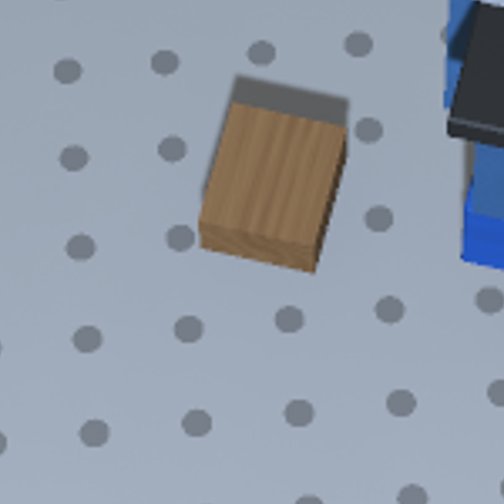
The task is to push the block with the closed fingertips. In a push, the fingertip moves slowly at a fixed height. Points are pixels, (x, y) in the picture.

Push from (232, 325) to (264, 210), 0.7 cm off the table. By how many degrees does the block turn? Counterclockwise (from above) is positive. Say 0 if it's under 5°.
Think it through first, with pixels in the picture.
In the picture, it goes mostly up.
The center of mass is at (273, 188).
The push's line passes through the center of mass.
Pushing up, through the center of mass, slides it with almost no turn.
Answer: 0
